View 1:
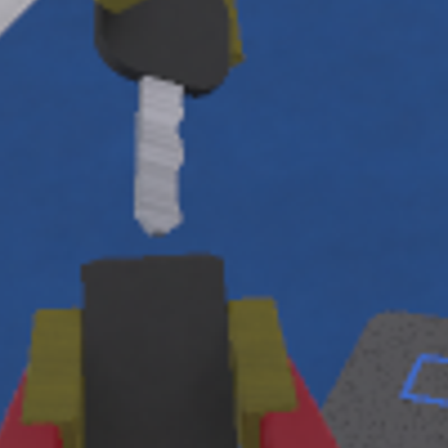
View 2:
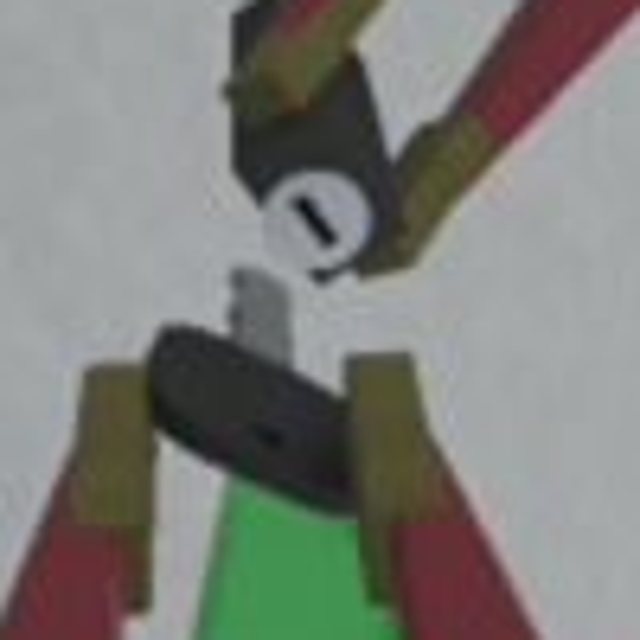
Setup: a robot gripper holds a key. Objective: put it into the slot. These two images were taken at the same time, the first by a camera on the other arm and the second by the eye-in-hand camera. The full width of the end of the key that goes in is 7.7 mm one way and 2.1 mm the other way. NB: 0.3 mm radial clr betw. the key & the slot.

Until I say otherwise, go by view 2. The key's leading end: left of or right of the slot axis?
left
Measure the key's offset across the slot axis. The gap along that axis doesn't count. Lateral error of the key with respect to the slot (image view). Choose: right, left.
Left
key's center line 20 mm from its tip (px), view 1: [160, 127]
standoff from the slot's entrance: 0.0116 m
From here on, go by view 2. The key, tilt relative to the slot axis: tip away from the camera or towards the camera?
away
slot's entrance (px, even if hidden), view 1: [146, 277]
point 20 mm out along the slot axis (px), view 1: [140, 164]
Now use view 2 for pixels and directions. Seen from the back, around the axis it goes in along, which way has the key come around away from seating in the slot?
Counterclockwise
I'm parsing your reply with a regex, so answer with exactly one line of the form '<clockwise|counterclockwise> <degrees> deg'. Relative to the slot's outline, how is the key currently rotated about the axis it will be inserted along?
counterclockwise 28 deg
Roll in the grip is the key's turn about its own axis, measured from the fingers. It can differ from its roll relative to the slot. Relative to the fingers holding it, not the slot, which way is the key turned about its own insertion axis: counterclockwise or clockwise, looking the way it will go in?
Clockwise
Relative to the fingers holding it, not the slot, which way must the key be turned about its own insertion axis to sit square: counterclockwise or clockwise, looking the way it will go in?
Counterclockwise
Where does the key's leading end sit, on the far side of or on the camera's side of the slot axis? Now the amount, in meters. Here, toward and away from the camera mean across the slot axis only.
far side, 0.0019 m
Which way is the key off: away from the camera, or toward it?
away
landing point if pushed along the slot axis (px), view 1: [161, 299]
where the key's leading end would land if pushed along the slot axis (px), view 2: [256, 240]
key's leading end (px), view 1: [158, 233]
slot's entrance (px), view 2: [315, 221]
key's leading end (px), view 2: [258, 277]
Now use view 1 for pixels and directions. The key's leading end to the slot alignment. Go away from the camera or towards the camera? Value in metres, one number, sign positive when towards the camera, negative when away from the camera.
+0.0077
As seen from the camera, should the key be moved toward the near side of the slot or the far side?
near
